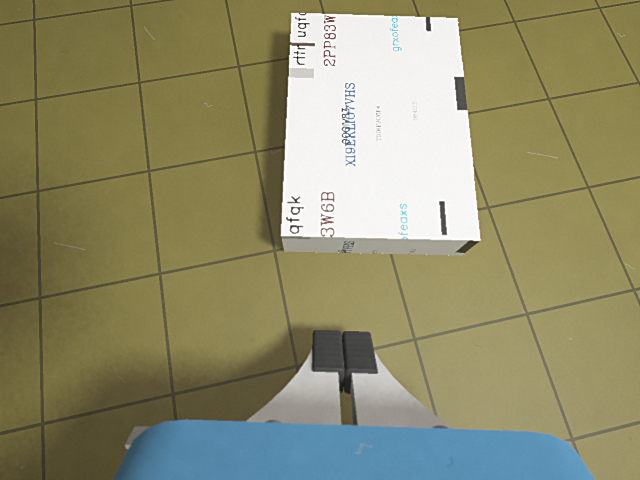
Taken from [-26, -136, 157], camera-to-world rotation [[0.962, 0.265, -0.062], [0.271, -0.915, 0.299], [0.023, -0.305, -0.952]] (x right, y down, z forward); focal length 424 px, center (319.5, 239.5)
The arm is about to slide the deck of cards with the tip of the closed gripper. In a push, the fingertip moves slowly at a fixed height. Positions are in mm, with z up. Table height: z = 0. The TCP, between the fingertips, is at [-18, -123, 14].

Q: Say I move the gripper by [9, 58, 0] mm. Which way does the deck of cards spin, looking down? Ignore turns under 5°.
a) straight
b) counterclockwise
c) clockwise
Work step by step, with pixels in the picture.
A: The push goes from [341, 341] to [405, 195].
In the picture, it goes mostly up.
The center of mass is at [374, 130]. Projected to the push's height, it's at [375, 125].
The push's line passes right of the center of mass.
Pushing up, right of the center of mass, turns it counterclockwise.
Answer: b
